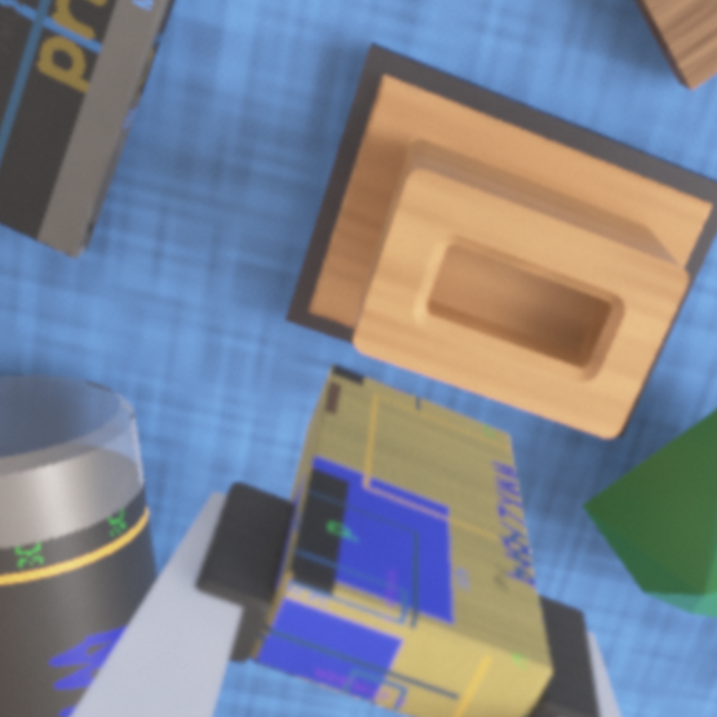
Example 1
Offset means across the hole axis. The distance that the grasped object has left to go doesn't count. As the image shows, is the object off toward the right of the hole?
No
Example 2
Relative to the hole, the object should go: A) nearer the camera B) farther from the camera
A
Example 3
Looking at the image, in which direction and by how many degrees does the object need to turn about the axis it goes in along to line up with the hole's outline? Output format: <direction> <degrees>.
counterclockwise 3
